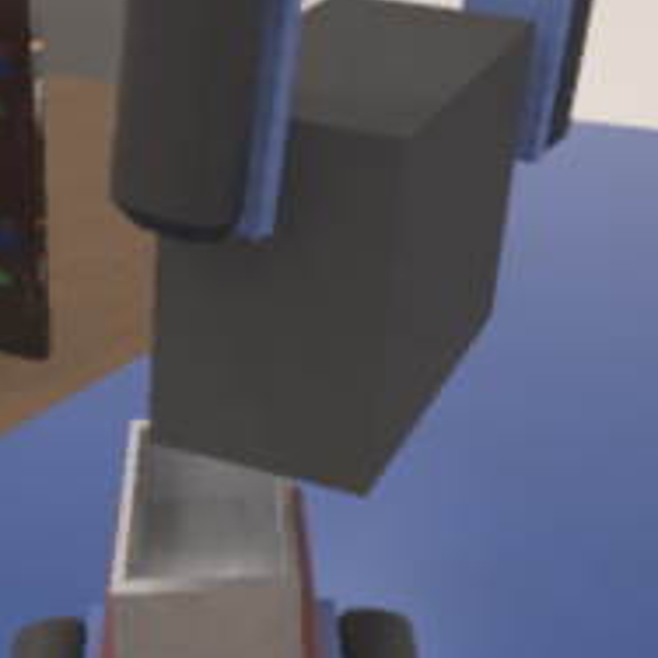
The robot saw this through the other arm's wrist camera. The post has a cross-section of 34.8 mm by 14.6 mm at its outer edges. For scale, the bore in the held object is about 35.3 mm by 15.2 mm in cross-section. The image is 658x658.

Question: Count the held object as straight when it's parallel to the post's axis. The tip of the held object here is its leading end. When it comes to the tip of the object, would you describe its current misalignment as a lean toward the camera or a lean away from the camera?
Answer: Away
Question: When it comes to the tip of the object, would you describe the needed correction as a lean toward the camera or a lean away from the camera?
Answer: Toward
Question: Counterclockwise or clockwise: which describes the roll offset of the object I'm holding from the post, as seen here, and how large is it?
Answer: Clockwise, 23°.
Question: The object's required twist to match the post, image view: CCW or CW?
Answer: CCW
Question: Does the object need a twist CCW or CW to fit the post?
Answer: It needs a 23° twist CCW.
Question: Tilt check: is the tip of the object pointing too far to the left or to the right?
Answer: left
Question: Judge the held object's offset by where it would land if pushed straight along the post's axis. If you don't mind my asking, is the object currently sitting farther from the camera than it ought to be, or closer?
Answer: farther
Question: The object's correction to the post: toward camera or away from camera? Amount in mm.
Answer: Toward camera, 10.6 mm.
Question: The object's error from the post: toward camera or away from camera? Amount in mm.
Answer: Away from camera, 10.6 mm.
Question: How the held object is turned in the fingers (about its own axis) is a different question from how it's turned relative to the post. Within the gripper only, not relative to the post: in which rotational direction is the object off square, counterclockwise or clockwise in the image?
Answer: Counterclockwise
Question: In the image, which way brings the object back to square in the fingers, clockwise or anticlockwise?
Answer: clockwise
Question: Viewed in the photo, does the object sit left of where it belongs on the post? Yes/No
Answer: No
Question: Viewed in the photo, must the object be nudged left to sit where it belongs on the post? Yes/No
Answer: Yes
